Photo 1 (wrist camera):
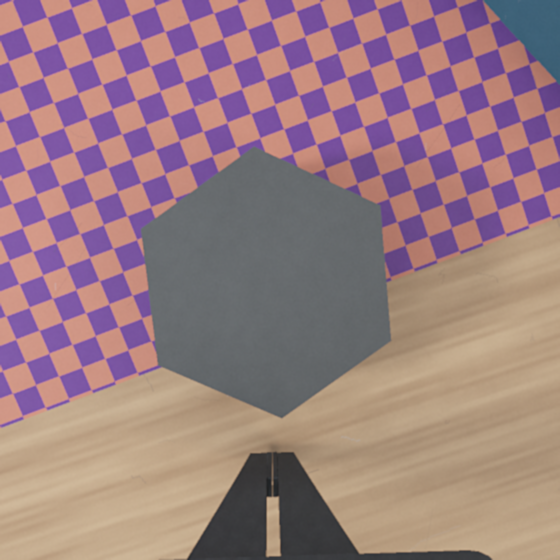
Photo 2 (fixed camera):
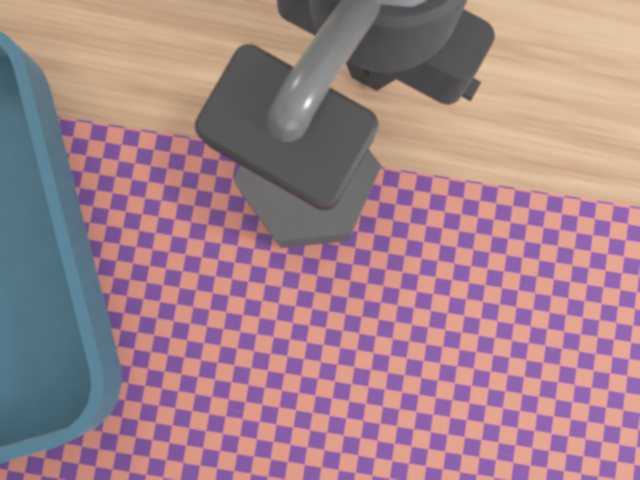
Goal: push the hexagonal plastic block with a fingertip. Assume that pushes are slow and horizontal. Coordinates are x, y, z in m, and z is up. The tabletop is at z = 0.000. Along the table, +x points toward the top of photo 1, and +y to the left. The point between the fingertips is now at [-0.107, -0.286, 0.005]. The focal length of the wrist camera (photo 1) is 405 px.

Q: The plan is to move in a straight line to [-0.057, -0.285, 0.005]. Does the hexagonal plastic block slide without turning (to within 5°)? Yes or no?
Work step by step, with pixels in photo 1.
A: The push goes from [272, 460] to [270, 332].
In photo 1, it goes mostly up.
The center of mass is at [268, 280].
The push's line passes through the center of mass.
Pushing up, through the center of mass, slides it with almost no turn.
Answer: Yes

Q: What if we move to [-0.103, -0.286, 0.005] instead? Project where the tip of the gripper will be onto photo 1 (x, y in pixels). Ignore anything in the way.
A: [272, 451]
